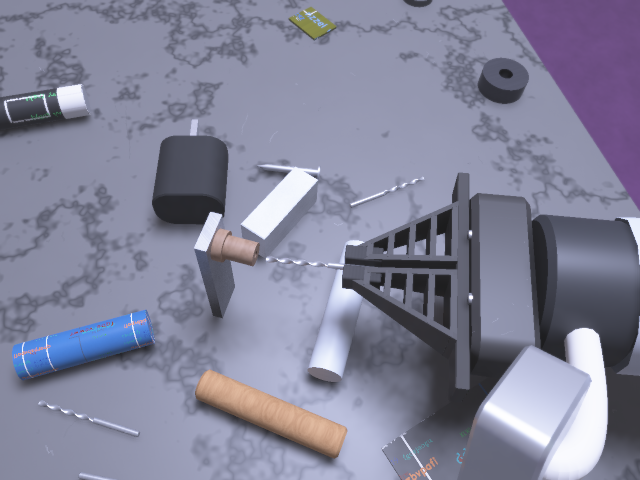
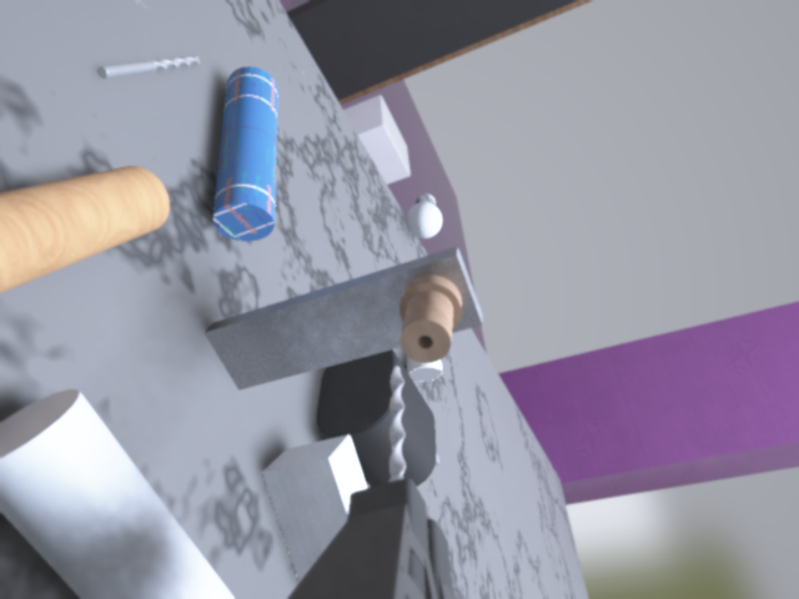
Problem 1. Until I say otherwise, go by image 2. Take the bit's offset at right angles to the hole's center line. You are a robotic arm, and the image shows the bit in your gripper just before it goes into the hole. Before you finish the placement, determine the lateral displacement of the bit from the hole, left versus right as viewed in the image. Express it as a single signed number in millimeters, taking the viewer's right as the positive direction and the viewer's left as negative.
-5.2 mm
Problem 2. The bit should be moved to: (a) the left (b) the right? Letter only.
b
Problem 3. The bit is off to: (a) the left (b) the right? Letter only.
a
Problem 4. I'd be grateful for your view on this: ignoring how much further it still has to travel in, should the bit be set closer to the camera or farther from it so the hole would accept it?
closer
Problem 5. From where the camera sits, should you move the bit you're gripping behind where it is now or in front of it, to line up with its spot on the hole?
In front
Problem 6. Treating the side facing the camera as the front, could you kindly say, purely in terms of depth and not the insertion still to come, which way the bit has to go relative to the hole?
Toward the front
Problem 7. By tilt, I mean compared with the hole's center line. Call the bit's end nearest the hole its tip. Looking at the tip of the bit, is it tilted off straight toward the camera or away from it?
Toward
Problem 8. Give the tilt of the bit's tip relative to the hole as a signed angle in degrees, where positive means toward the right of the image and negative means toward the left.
-8°
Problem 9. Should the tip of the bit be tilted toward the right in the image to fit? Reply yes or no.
yes
